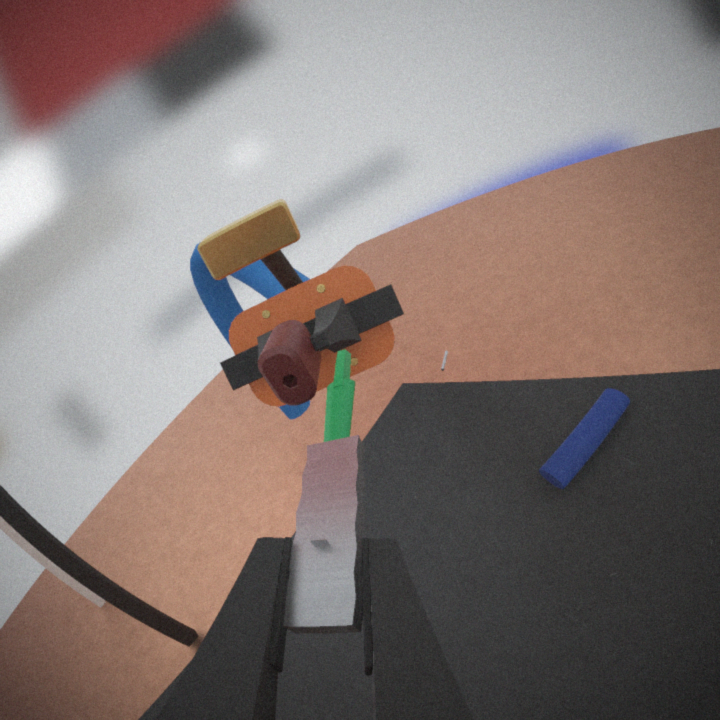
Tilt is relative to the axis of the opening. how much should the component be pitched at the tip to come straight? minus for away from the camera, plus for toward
-5°
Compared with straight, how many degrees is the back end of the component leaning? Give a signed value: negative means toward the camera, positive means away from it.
+5°
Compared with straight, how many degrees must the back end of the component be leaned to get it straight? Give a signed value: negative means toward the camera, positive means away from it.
-5°
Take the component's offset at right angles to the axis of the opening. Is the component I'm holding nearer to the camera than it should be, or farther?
It's nearer than it should be.
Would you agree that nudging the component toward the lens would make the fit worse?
Yes
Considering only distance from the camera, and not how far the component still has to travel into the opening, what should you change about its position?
Move it farther from the camera
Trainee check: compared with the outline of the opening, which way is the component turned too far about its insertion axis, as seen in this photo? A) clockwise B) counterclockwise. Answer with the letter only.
A
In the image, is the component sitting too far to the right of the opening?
Yes
